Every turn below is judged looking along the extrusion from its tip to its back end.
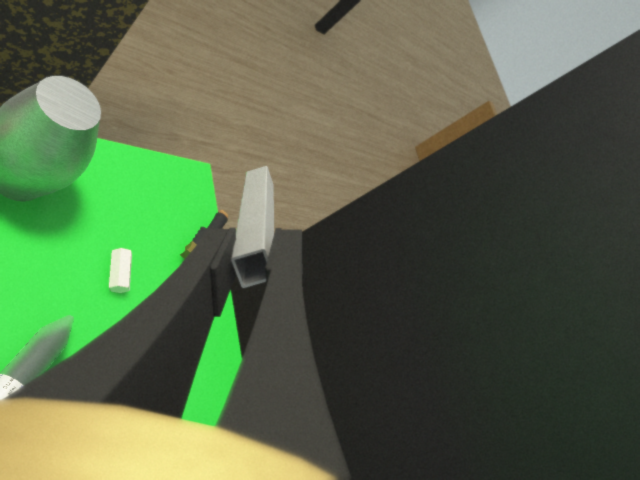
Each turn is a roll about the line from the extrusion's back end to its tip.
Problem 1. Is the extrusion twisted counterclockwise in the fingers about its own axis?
No
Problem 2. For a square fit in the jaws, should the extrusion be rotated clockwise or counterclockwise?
Counterclockwise
